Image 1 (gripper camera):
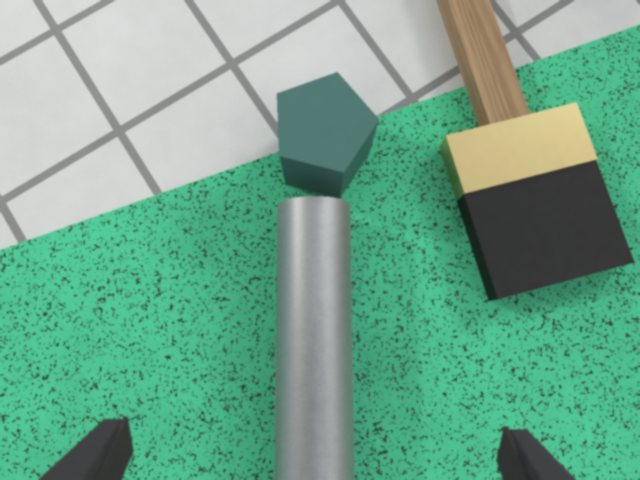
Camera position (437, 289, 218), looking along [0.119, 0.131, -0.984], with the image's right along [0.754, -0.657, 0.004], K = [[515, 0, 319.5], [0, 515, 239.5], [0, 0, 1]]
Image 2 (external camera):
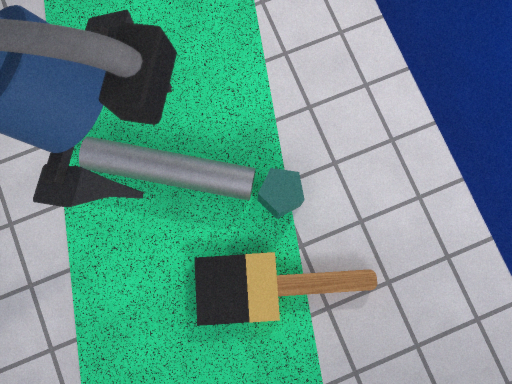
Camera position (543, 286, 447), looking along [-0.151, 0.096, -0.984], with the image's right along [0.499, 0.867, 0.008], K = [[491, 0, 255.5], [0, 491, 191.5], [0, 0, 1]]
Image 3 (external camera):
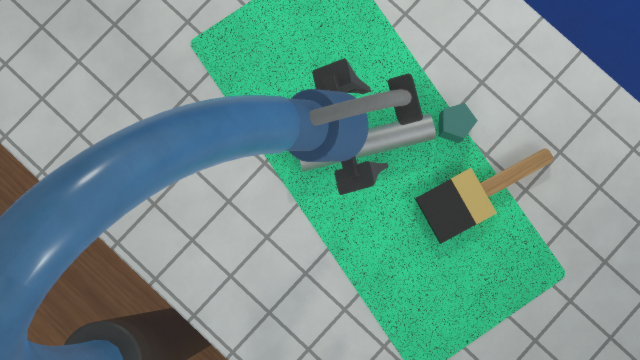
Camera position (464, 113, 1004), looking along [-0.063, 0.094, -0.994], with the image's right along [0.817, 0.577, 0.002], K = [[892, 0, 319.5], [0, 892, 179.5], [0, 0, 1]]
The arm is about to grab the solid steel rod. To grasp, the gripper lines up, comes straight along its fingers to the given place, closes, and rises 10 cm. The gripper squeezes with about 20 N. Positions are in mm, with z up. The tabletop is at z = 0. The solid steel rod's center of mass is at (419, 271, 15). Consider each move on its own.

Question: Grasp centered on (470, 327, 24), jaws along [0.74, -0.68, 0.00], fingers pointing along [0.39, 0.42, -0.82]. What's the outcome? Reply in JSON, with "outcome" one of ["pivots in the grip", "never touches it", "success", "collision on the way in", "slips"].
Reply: {"outcome": "slips"}

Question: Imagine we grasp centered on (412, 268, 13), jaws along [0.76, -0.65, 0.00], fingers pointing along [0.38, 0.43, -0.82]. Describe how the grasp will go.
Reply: It's held firmly, and lifts cleanly.

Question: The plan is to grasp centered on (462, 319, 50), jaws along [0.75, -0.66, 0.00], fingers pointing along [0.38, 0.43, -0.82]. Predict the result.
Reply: The fingers miss it, and close on air.

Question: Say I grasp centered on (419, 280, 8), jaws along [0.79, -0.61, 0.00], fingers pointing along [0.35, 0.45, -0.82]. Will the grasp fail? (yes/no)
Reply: no

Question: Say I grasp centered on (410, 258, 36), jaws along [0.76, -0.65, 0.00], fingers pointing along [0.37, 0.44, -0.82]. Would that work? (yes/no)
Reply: no

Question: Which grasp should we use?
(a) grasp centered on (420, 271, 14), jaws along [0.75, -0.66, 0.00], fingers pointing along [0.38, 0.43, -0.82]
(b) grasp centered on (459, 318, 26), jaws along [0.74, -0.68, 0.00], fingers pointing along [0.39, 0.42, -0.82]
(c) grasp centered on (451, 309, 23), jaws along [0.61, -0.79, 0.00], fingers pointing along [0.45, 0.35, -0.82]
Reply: (a)

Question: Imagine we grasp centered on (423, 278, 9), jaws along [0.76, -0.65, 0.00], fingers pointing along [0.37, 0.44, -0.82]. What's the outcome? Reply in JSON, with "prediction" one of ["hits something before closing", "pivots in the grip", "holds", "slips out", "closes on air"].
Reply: {"prediction": "holds"}
